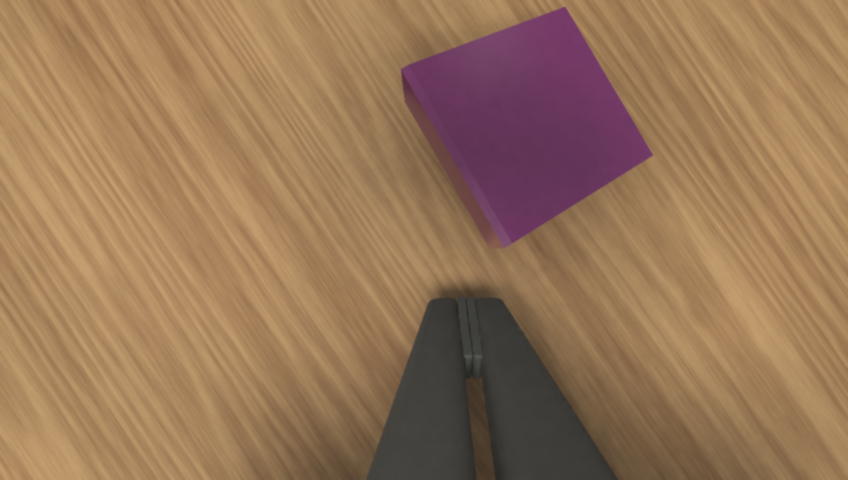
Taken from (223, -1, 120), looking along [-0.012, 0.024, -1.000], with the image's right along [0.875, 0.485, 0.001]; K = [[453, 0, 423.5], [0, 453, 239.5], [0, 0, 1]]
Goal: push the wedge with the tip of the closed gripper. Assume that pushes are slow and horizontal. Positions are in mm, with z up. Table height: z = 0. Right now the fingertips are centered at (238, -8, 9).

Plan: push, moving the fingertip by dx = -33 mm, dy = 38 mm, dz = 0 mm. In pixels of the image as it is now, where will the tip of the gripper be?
(423, 107)

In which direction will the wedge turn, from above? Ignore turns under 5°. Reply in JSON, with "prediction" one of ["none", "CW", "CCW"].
{"prediction": "CW"}
